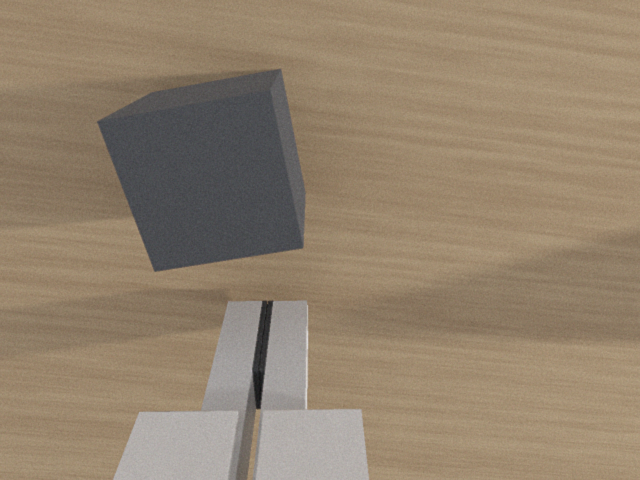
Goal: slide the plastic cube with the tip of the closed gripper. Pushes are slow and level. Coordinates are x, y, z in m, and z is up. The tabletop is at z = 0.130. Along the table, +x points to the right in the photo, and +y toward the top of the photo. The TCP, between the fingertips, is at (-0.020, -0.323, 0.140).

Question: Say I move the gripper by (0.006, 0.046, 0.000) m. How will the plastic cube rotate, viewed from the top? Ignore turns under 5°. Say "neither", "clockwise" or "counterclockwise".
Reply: counterclockwise

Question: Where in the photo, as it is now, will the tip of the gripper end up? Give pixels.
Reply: (283, 156)

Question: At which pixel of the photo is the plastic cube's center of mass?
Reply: (221, 164)
